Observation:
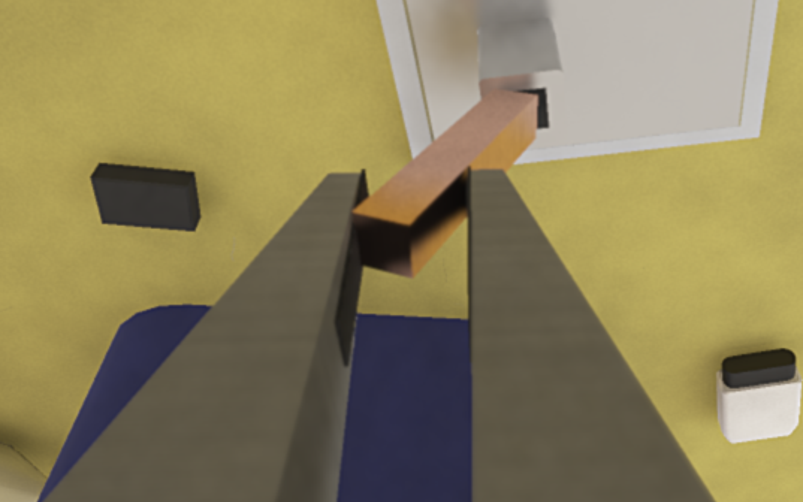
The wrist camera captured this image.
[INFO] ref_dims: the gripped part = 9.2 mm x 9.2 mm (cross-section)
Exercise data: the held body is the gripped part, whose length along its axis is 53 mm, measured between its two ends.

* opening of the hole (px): (524,110)
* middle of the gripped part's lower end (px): (515,113)
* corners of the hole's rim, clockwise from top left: (497,92), (546,87), (549,127), (503,133)
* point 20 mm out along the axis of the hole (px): (530,168)
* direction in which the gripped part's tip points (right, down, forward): [0.38, -0.48, 0.79]
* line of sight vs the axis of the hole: 32°
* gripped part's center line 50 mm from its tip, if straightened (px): (532,293)
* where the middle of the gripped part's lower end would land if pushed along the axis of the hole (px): (514,106)

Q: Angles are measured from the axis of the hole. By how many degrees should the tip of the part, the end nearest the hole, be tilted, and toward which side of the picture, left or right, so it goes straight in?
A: 23° to the left

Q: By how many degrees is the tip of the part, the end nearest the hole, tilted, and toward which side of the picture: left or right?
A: 23° to the right

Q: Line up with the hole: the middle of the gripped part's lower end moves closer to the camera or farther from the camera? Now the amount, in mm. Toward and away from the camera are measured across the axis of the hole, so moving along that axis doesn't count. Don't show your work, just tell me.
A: farther, 1.3 mm

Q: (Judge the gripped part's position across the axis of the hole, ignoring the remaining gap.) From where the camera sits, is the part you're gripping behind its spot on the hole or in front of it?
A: In front

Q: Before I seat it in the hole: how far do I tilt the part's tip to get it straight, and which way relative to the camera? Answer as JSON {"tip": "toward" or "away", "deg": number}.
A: {"tip": "toward", "deg": 12}

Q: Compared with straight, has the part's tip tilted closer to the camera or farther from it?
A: Farther from the camera.

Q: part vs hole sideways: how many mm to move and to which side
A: 1.9 mm, right

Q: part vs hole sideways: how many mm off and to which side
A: 1.9 mm, left

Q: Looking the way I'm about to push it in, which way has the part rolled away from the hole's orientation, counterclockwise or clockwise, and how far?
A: Clockwise, 5°.

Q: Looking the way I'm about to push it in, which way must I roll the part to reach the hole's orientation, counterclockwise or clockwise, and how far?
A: Counterclockwise, 5°.
